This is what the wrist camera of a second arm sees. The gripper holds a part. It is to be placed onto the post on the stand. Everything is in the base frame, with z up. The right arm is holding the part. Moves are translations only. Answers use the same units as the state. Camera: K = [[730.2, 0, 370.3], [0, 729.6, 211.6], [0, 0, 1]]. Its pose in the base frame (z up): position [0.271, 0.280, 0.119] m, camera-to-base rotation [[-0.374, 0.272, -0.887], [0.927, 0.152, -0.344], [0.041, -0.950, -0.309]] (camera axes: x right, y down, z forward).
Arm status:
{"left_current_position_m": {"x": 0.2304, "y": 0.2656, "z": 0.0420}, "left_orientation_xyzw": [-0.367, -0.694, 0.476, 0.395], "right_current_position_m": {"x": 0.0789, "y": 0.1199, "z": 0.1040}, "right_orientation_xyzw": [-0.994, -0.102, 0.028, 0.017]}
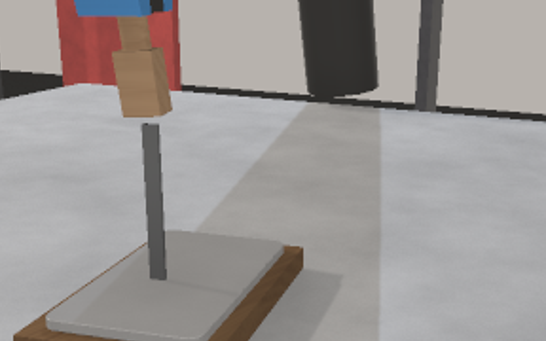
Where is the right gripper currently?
{"x": 0.0789, "y": 0.1199, "z": 0.1040}
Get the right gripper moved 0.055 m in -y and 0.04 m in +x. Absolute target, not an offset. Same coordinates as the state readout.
{"x": 0.1189, "y": 0.0649, "z": 0.1040}
